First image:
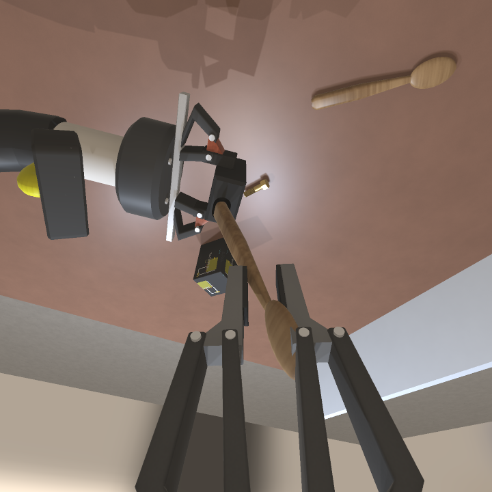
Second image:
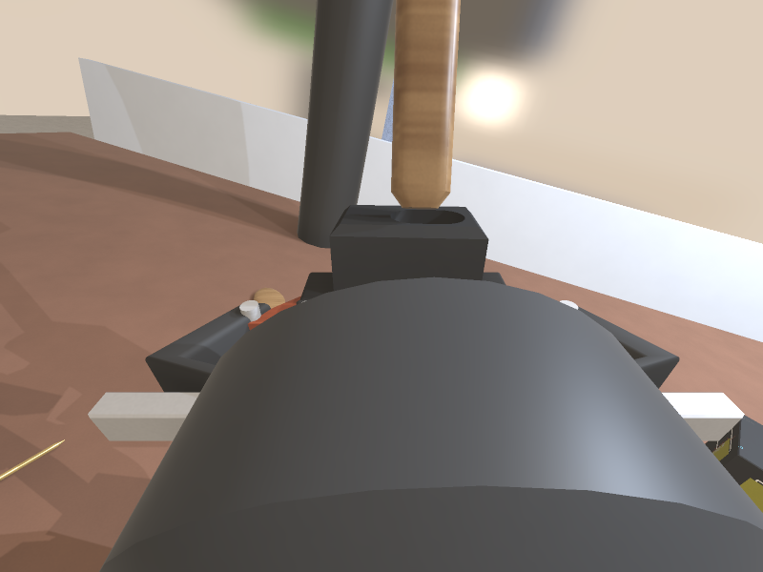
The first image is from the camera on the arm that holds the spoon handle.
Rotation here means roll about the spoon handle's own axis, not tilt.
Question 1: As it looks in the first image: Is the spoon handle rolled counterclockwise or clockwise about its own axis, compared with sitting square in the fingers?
Clockwise
